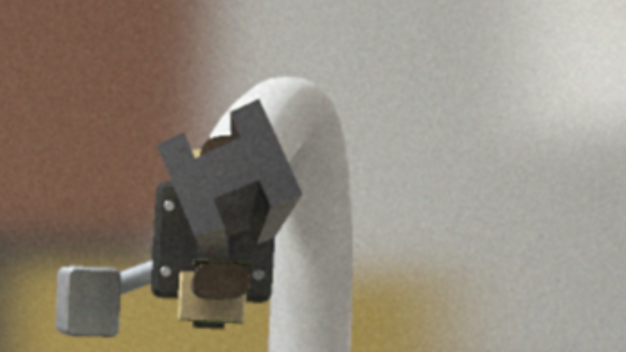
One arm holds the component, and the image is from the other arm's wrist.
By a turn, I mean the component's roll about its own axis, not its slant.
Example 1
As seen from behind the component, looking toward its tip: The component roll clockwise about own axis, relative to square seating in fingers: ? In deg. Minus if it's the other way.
24

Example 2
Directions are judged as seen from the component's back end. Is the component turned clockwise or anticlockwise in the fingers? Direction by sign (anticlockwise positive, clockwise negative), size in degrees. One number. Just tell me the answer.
-24

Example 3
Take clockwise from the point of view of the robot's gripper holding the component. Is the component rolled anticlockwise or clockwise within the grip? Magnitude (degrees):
clockwise, 24°
